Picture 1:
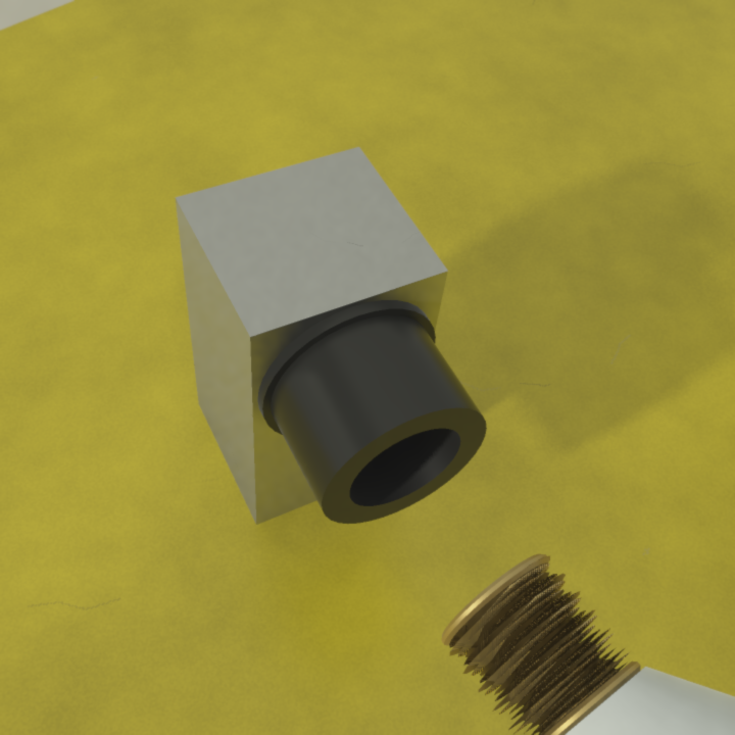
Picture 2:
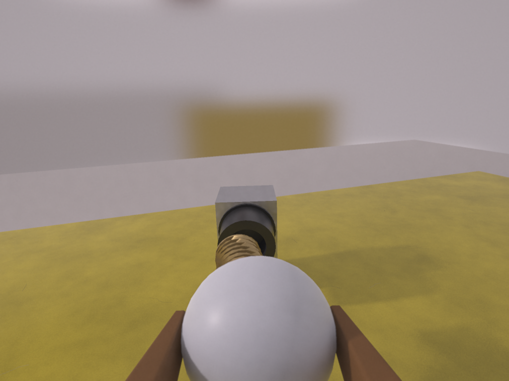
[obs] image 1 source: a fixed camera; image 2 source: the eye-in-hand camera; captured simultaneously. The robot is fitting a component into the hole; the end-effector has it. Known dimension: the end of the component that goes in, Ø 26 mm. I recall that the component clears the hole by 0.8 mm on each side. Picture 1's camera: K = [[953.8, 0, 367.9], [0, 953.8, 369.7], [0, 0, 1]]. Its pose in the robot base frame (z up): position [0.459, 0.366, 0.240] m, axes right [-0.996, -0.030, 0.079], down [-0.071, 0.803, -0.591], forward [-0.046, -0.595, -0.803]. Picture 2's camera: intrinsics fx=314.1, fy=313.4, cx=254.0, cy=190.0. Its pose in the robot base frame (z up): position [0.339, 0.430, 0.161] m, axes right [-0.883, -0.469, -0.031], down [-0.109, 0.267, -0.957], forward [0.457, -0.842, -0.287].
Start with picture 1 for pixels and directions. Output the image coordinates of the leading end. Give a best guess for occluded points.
(492, 595)
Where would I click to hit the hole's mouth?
(405, 468)
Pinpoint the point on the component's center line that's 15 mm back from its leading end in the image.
(546, 662)
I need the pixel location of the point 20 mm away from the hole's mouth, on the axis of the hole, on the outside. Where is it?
(451, 544)
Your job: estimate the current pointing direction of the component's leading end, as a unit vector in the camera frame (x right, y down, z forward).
[-0.59, -0.70, 0.39]
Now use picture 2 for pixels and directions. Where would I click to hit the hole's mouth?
(246, 247)
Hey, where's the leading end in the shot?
(237, 253)
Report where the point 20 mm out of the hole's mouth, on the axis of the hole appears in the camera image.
(246, 262)
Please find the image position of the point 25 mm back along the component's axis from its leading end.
(244, 279)
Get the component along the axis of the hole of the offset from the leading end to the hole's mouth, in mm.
37.9 mm
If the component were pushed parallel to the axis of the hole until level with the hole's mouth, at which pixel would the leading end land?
(239, 226)
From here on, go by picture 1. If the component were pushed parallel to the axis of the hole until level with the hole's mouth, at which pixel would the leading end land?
(396, 436)
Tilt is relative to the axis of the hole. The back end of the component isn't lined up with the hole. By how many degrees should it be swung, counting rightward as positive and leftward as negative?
-8°
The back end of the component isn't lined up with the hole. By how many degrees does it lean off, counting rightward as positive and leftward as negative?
+8°
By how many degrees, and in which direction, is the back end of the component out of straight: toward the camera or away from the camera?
7°, away from the camera
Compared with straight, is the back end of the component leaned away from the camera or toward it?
Away from the camera
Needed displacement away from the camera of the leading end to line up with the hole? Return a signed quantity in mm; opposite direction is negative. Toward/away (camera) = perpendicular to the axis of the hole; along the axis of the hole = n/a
16.2
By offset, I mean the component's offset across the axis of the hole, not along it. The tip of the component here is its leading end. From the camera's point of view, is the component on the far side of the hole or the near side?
The near side
